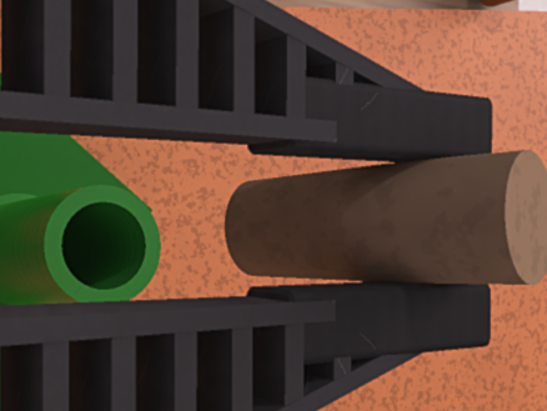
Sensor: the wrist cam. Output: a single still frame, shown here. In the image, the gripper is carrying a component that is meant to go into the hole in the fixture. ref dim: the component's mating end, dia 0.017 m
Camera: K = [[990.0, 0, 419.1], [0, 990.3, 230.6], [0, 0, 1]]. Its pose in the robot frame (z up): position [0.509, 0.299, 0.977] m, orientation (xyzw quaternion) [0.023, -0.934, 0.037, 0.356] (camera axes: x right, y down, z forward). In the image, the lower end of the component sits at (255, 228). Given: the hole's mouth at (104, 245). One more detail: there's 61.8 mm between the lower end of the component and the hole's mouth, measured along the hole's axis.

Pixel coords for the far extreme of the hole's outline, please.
(145, 241)

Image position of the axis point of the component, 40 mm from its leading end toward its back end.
(492, 218)

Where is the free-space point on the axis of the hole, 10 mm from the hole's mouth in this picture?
(126, 243)

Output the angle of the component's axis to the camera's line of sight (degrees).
52.8 degrees

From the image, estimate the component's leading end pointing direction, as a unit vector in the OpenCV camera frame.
[-0.88, 0.03, 0.47]

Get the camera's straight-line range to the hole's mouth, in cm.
21.1 cm

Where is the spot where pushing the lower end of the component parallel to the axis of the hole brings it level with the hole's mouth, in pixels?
(88, 244)

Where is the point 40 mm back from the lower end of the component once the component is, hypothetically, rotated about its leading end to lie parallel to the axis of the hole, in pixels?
(429, 211)

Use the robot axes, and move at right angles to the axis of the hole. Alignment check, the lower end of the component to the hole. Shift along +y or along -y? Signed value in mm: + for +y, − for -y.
0

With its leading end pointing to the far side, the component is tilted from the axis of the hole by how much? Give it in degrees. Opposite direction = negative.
-20.3

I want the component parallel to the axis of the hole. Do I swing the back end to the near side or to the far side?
Near side

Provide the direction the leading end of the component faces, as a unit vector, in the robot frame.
[0.35, 0.01, -0.94]

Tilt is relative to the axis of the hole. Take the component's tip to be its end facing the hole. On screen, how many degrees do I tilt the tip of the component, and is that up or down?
2.7°, down

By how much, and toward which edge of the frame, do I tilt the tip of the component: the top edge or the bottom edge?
2.7° toward the bottom edge

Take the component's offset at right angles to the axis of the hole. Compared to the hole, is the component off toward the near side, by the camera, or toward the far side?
Toward the near side, 3 mm.

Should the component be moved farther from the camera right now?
Yes
